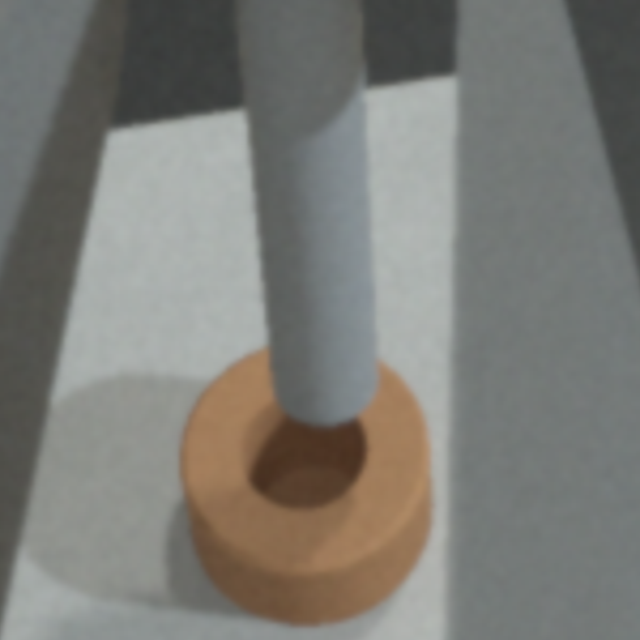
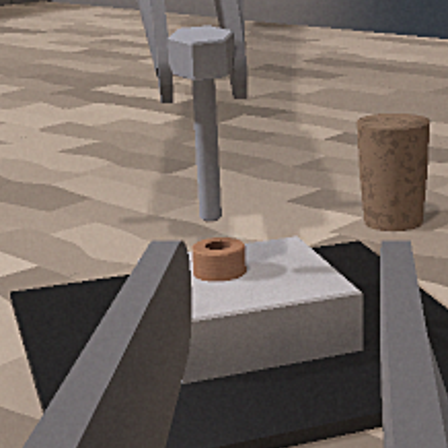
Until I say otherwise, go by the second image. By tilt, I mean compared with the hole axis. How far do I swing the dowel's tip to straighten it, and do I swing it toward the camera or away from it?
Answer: 7°, toward the camera

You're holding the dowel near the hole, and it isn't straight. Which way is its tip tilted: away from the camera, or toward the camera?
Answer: away

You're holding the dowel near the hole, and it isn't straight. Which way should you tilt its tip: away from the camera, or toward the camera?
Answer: toward

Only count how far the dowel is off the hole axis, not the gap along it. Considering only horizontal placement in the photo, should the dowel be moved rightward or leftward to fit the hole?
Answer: It should be moved rightward.

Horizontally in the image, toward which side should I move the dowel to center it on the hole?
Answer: The right.

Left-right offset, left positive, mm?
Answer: 1.6 mm
